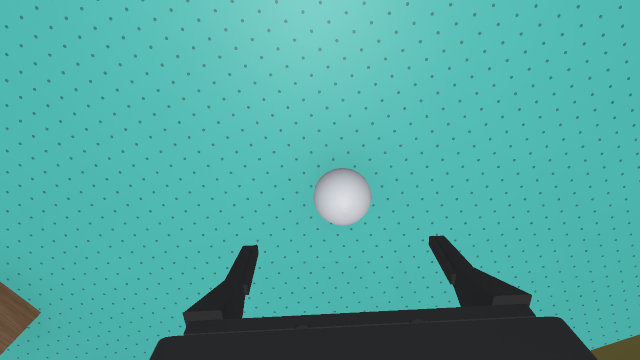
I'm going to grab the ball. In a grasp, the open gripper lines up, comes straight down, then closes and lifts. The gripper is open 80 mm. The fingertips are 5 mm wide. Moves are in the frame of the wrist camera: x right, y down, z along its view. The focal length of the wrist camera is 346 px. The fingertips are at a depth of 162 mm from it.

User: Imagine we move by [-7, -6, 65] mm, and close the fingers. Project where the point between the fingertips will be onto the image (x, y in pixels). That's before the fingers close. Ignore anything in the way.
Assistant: [326, 217]

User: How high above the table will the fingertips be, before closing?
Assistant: 22 mm

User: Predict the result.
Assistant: A finger catches its edge, and pushes it aside.

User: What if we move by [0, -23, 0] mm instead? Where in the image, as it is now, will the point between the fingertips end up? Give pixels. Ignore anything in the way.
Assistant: [343, 195]

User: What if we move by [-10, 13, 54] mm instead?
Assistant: [321, 248]

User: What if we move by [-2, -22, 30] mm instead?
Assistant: [335, 195]

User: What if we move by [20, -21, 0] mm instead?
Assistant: [386, 199]

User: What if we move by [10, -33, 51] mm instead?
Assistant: [354, 175]

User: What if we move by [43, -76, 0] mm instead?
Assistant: [435, 82]

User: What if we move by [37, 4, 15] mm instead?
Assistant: [413, 247]
